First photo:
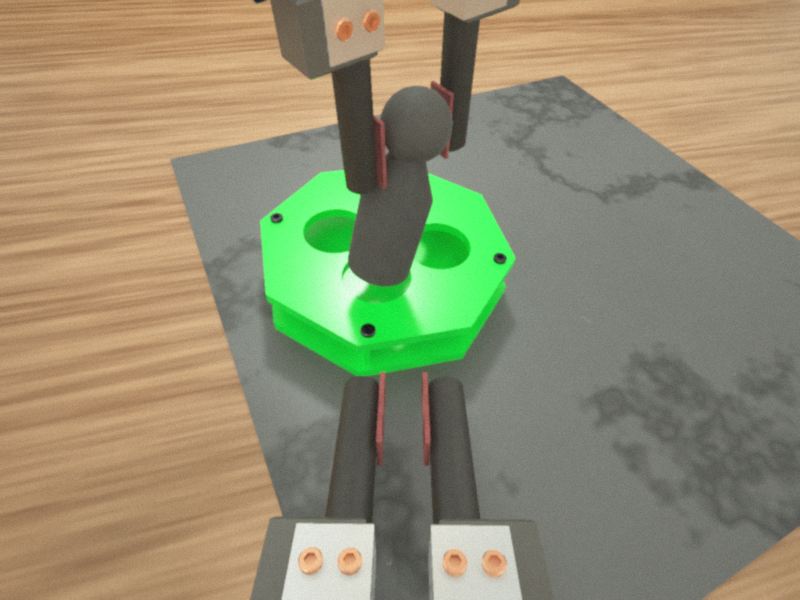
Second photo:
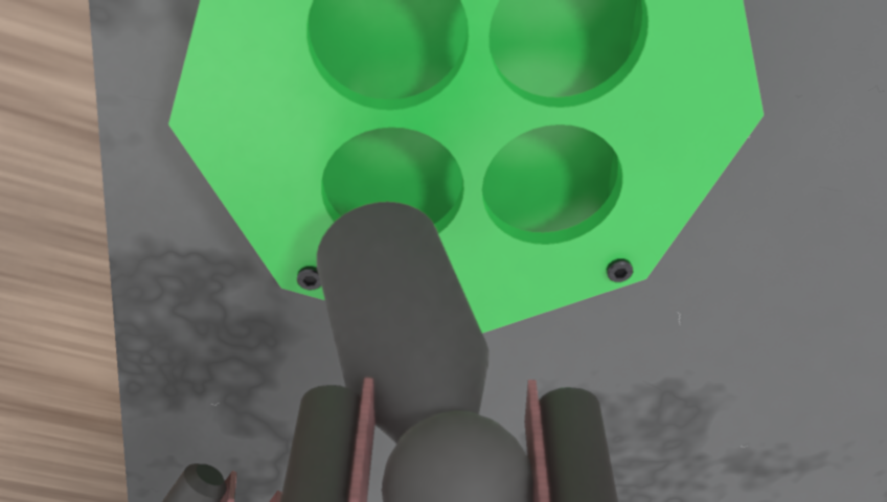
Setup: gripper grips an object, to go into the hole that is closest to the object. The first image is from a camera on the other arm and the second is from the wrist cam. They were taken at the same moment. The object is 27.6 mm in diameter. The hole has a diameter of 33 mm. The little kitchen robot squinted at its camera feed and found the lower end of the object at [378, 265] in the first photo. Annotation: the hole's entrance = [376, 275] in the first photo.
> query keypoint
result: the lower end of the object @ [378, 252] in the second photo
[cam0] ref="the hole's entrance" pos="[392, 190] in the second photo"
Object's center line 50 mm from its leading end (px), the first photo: [406, 161]
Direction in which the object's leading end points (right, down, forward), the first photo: [-0.23, 0.69, 0.68]
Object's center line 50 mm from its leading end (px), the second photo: [436, 424]
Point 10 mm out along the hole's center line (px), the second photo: [393, 215]
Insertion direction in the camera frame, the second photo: [-0.05, -0.60, 0.80]
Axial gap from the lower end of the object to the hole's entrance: 15.0 mm
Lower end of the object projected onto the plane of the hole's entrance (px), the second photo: [379, 214]
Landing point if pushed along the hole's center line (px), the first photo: [378, 287]
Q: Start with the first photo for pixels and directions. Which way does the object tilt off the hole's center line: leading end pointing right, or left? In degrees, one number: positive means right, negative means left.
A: -11
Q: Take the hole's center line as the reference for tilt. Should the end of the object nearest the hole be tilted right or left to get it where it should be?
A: right
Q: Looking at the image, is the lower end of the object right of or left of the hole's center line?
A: Right
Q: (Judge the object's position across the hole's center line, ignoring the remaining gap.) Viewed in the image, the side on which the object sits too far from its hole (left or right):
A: Right
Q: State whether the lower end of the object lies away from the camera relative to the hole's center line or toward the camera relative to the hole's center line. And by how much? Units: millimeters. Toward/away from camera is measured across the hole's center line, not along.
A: Toward, 7.2 mm
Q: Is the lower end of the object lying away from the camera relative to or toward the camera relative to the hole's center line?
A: Toward
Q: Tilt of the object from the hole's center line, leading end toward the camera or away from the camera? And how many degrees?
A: Toward, 6°
